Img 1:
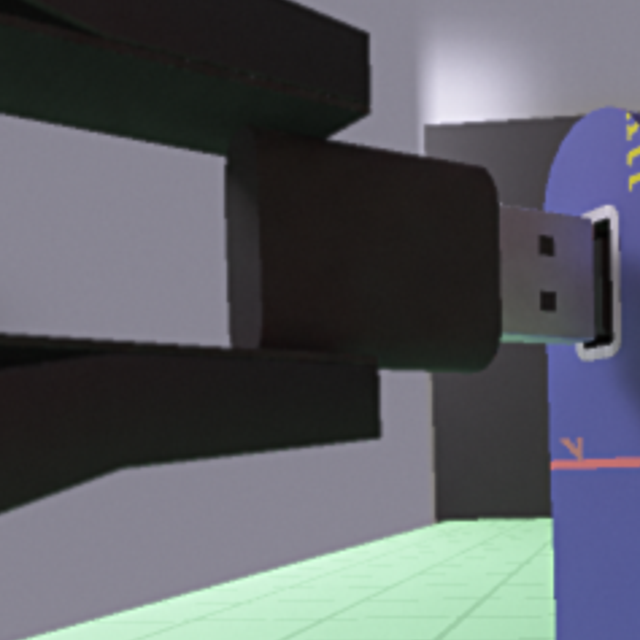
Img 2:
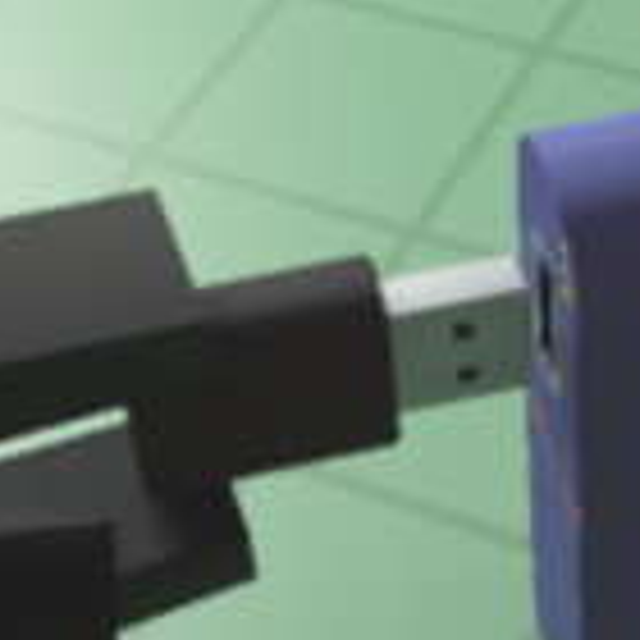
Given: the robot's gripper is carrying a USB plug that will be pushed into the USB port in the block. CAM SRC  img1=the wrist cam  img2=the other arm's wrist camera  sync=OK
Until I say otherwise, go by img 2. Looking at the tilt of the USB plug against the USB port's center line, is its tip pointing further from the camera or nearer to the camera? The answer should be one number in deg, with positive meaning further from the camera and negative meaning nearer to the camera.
0
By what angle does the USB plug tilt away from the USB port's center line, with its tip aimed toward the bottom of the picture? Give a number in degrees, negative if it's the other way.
0
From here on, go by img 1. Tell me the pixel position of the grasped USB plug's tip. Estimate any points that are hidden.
[581, 282]
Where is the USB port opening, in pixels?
[596, 284]
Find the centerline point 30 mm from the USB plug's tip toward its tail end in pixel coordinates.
[290, 252]
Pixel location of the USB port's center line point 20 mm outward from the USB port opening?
[419, 265]
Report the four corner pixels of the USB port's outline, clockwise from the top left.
[579, 227], [611, 215], [614, 344], [583, 350]
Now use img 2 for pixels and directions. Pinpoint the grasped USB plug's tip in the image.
[524, 320]
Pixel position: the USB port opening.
[546, 315]
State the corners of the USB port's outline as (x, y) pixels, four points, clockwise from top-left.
[536, 240], [553, 282], [556, 387], [540, 345]
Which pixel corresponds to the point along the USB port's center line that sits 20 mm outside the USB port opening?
[315, 364]
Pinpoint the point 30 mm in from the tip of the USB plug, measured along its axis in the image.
[174, 395]
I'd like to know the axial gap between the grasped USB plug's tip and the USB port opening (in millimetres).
2.0 mm
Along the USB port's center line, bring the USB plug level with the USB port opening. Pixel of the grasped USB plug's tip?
[546, 315]
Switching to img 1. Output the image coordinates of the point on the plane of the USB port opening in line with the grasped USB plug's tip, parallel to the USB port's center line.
[597, 284]
